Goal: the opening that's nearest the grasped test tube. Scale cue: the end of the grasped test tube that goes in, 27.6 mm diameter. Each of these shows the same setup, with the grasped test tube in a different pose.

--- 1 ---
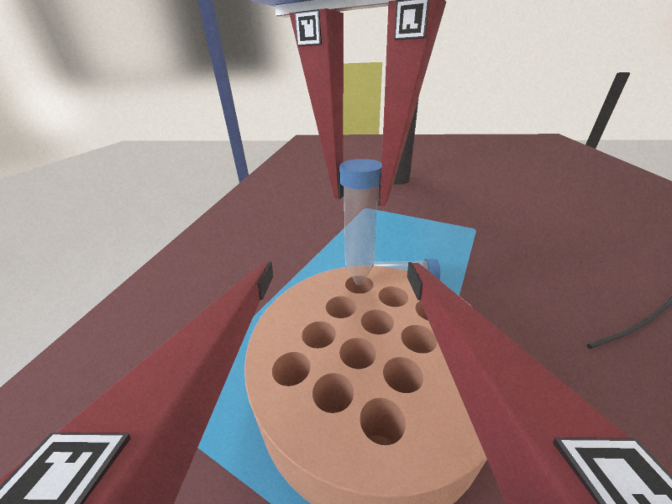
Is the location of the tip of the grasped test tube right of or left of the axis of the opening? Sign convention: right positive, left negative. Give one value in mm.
0.0

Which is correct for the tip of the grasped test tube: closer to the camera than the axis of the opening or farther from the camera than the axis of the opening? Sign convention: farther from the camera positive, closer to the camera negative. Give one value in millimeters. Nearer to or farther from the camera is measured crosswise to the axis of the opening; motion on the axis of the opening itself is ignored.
0.0

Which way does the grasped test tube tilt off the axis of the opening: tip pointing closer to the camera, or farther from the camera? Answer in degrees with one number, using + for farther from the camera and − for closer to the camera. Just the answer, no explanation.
0.0

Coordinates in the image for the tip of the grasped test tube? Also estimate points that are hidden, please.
(359, 283)

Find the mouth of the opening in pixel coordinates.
(359, 284)

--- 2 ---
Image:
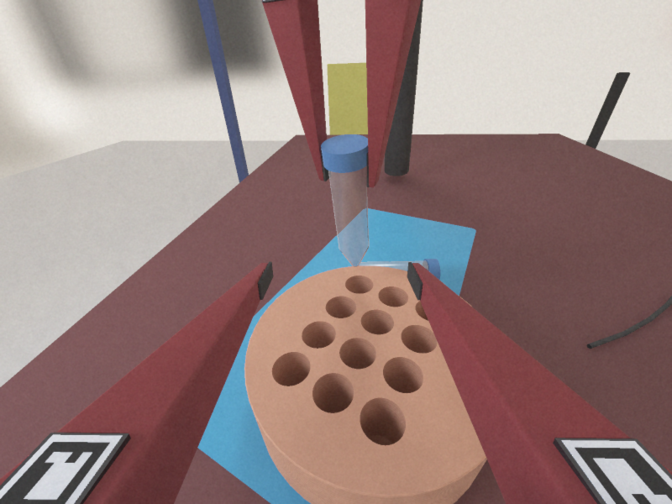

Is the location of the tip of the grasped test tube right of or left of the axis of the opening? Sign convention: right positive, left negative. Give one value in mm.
-3.8

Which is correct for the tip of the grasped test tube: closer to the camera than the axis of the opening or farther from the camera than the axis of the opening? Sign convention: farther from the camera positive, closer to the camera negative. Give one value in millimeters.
1.4

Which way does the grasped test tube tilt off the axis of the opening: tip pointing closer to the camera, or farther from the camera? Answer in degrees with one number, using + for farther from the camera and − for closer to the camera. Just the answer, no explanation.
9.2

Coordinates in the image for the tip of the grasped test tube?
(355, 264)

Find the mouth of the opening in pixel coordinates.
(359, 284)

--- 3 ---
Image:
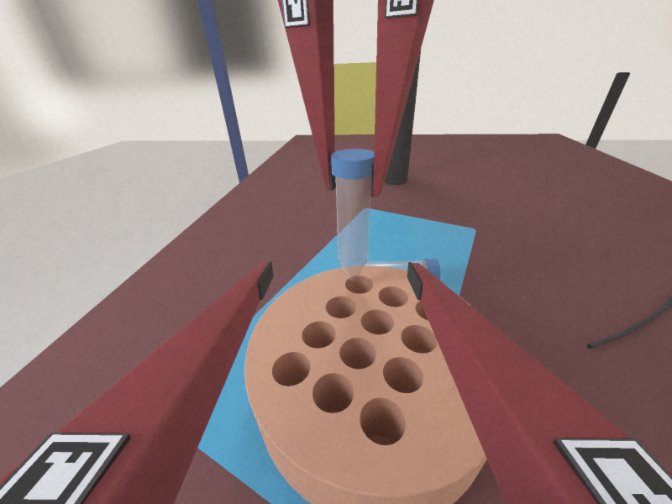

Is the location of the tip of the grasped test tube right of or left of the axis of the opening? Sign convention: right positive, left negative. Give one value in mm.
-6.0

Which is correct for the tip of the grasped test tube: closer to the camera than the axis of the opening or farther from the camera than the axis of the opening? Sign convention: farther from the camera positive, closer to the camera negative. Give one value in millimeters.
-4.2

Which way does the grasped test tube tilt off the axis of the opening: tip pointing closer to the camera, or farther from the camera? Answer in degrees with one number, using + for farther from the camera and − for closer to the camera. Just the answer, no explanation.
0.0

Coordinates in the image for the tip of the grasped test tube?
(353, 278)

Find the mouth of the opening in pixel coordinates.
(359, 284)
